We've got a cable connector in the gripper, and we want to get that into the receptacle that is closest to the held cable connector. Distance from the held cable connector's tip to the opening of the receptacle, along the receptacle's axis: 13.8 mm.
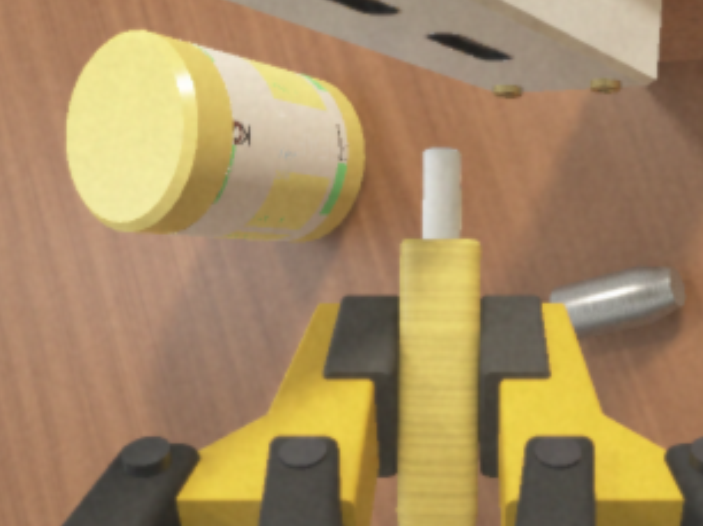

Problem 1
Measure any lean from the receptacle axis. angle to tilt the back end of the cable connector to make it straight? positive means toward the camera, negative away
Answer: -5.1°
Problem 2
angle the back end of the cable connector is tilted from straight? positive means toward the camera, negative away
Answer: +5.1°
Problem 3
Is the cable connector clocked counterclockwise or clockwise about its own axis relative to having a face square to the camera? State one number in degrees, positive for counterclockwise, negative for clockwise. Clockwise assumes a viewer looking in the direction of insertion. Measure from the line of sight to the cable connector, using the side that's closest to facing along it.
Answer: +1.8
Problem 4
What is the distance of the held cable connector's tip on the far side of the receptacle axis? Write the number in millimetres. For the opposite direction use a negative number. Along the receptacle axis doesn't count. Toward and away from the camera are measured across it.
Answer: +3.6
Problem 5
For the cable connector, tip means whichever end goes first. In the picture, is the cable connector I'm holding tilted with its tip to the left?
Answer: Yes
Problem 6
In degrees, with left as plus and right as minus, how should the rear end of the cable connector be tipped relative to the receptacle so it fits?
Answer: +2.4°
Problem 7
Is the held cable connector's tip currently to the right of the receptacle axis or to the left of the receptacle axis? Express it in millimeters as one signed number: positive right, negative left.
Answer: -2.7
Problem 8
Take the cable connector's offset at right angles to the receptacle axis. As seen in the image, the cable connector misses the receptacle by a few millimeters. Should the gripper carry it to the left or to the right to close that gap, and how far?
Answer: To the right, 2.7 mm
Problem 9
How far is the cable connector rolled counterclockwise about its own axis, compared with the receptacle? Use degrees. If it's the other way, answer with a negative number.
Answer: -32.4
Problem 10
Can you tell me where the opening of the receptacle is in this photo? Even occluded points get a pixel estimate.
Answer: (470, 47)
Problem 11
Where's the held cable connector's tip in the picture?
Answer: (443, 159)
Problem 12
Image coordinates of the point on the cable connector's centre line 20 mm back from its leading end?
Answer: (441, 312)
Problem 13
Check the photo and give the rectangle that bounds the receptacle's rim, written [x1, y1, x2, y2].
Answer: [426, 32, 511, 60]
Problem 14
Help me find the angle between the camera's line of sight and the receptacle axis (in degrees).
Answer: 77.6°
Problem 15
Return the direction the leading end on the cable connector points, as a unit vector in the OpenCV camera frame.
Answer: [0.01, -1.00, 0.03]
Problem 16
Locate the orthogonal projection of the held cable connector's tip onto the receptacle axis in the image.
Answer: (464, 157)
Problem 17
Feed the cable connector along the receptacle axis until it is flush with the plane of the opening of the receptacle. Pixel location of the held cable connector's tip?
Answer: (449, 52)
